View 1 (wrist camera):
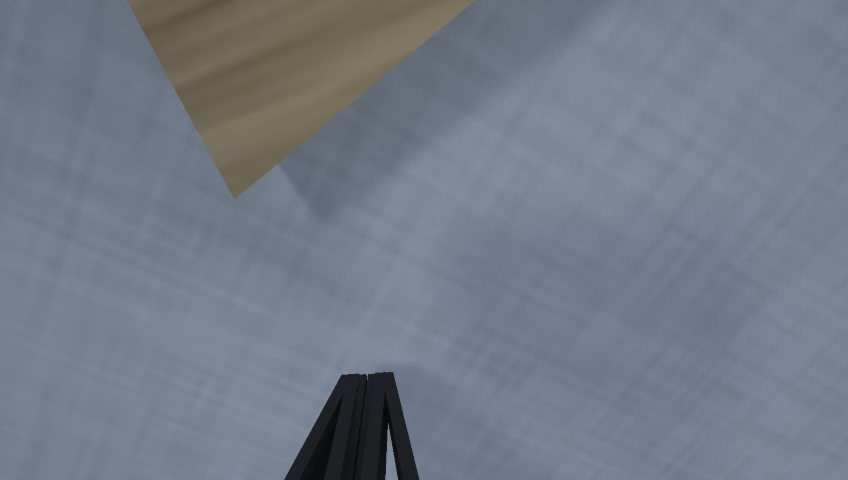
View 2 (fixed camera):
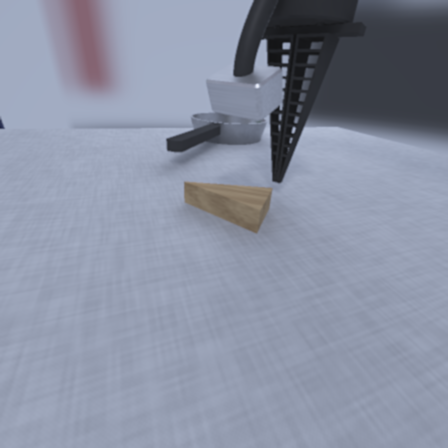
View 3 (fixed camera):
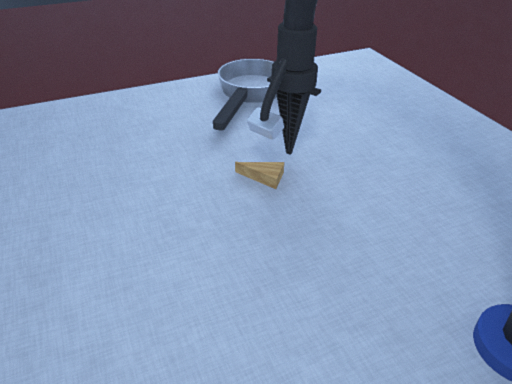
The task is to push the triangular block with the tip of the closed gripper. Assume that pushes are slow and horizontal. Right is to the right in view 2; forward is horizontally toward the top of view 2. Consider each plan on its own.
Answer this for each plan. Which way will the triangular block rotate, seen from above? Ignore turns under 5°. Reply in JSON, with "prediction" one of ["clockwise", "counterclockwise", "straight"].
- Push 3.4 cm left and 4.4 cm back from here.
{"prediction": "clockwise"}
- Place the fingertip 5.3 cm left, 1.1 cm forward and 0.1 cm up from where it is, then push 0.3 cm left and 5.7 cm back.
{"prediction": "counterclockwise"}
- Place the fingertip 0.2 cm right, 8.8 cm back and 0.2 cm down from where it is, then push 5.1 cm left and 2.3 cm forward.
{"prediction": "clockwise"}
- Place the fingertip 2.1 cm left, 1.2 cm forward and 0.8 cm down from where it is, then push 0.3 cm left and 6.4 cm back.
{"prediction": "clockwise"}
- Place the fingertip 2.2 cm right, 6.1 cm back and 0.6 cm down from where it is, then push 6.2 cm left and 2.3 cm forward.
{"prediction": "counterclockwise"}
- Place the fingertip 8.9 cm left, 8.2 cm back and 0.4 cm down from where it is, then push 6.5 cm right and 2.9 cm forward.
{"prediction": "counterclockwise"}
